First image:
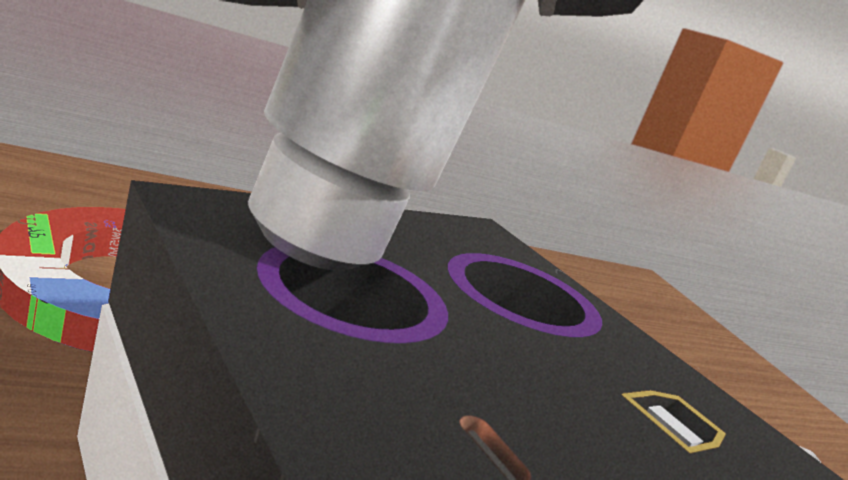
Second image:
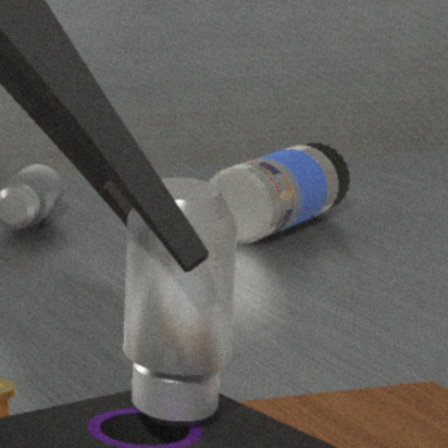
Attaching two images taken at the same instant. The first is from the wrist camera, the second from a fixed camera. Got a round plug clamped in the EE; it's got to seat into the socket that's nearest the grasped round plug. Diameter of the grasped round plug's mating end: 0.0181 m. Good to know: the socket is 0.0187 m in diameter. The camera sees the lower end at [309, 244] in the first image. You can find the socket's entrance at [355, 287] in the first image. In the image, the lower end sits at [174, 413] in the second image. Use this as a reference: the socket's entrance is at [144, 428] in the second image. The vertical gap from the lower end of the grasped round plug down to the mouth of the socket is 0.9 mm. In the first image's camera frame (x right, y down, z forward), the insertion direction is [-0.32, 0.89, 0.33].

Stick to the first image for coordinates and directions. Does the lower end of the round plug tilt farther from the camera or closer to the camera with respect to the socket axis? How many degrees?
1.1° closer
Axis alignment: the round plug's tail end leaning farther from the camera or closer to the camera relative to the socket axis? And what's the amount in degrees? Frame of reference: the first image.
1.1° farther
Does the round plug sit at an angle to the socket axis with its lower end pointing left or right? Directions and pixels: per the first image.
left
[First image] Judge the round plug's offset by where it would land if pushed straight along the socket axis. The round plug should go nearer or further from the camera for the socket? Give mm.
Nearer, 7 mm.
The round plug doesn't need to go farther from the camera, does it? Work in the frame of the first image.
No, it doesn't.
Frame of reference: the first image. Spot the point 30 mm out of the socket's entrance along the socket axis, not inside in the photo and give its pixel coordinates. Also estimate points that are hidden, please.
[435, 43]
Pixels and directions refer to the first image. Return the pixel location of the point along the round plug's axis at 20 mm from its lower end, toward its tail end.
[371, 101]
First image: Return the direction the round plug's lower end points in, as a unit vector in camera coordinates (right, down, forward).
[-0.42, 0.86, 0.30]
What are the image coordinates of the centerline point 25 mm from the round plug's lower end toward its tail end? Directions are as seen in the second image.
[178, 302]
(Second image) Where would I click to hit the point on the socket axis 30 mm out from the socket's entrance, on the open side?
[145, 287]
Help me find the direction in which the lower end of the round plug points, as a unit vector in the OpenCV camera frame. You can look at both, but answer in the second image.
[-0.01, 0.98, 0.19]
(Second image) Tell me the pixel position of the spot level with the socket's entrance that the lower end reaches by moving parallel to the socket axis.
[174, 417]
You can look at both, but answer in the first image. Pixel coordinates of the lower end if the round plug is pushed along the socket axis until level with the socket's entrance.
[307, 250]
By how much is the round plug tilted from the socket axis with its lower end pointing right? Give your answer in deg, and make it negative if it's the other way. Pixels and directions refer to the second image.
-1.7
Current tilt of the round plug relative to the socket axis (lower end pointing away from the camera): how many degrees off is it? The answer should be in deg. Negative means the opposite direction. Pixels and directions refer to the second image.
6.6
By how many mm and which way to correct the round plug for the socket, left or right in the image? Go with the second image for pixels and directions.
6 mm left
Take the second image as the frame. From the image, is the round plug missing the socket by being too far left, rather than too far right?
No
